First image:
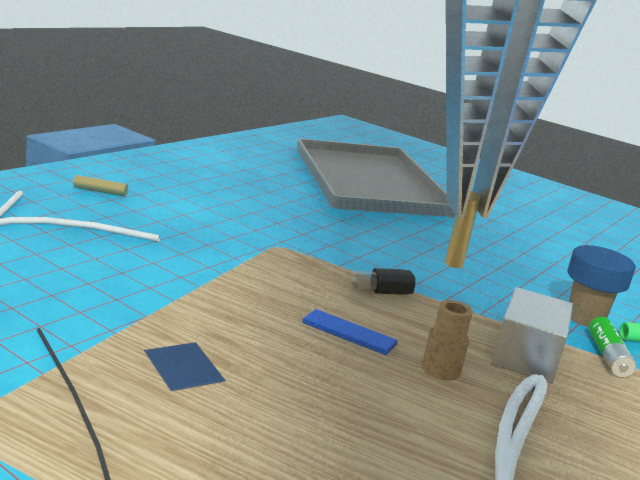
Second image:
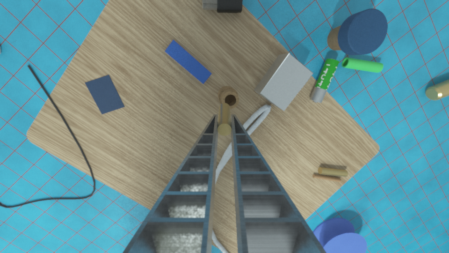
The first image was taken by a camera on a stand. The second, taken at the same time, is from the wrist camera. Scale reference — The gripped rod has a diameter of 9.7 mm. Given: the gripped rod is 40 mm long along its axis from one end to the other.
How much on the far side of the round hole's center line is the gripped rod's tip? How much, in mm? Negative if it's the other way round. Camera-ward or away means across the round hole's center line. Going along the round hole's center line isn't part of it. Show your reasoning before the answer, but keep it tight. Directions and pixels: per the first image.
Tip at (454, 262), round hole at (456, 308)
Gap along the axis ≈ 27.2 mm
Pushed straight in, it lands at (443, 309)
Its miss has a component of 4.7 px toward the camera
Scale that way ≈ 0.8 px/mm
Offset = 4.7 / 0.8 = 5.9 mm
So: -5.9
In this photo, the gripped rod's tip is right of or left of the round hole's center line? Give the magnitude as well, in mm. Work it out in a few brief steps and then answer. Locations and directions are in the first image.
Tip at (454, 262), round hole at (456, 308)
Gap along the axis ≈ 27.2 mm
Pushed straight in, it lands at (443, 309)
Its miss has a component of 12.3 px left
Scale that way ≈ 1.93 px/mm
Offset = 12.3 / 1.93 = 6.4 mm
So: 6.4 mm left
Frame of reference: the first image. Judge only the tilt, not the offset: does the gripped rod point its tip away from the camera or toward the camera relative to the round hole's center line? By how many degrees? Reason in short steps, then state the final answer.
If it were straight, the gripped rod would be seen about 69° from end-on
It's seen about 57° from end-on
Its rear end leans 69 - 57 = 12° toward the camera, so its tip points away from the camera
So: 12 deg away
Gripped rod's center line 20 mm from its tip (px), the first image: (462, 229)
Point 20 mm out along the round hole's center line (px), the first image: (464, 274)
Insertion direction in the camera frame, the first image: [-0.15, 0.92, 0.37]
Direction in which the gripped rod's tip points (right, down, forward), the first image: [-0.11, 0.83, 0.55]
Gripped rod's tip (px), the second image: (224, 108)
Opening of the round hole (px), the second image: (230, 100)
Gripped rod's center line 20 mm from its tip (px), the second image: (224, 117)
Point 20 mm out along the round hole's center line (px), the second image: (232, 103)
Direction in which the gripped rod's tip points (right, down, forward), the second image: [0.00, -0.46, 0.89]
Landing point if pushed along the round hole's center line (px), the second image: (222, 102)
